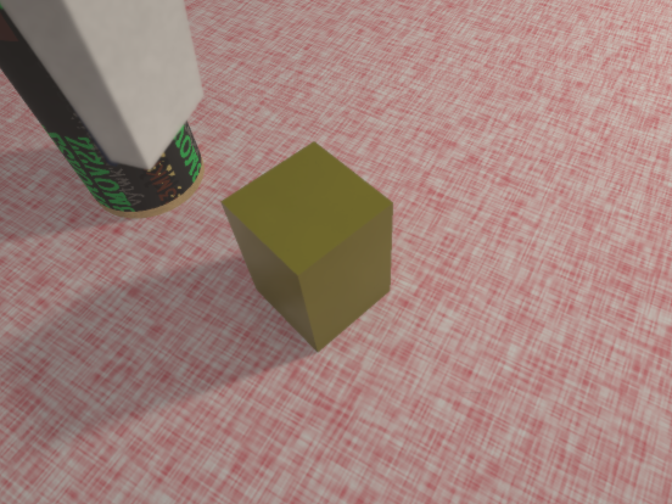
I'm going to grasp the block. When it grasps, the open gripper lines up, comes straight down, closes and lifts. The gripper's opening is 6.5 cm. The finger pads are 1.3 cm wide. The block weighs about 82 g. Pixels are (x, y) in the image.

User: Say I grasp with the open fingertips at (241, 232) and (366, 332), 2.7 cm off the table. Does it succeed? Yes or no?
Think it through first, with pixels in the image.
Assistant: Way in: clear.
The fingers overlap it by 3.1 cm from their tips.
Width at the pads: 3.9 cm
Once gripped, the pads press on it head-on.
Weight: about 82 g
Center of mass: (316, 251), 1.2 cm horizontally from the middle of where it's gripped
The pads can hold that.
Answer: Yes
